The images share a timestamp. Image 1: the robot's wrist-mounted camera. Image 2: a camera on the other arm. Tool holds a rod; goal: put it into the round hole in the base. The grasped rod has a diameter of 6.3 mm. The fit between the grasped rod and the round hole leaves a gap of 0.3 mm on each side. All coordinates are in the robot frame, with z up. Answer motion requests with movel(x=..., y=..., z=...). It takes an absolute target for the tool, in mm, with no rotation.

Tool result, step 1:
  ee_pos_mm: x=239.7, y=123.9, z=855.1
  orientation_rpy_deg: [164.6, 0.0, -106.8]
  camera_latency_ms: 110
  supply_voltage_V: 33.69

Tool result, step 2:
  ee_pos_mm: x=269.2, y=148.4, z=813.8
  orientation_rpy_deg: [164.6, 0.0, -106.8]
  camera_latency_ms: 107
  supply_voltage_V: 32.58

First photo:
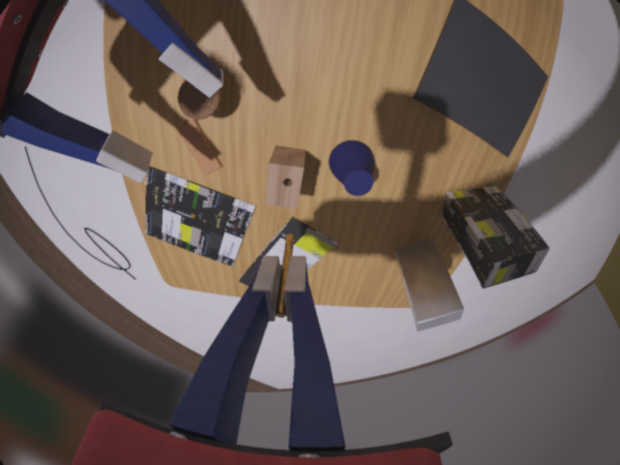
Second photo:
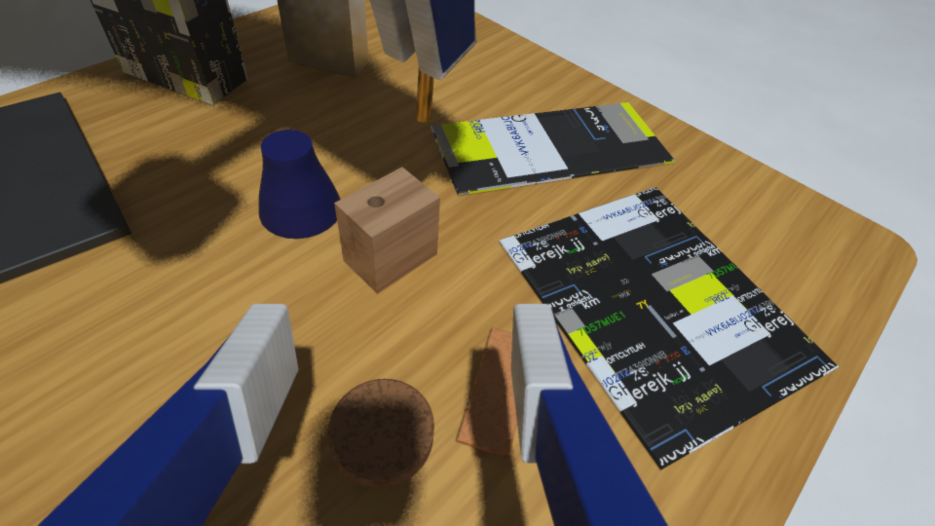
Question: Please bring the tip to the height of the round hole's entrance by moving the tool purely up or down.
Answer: movel(x=269.2, y=148.4, z=791.7)
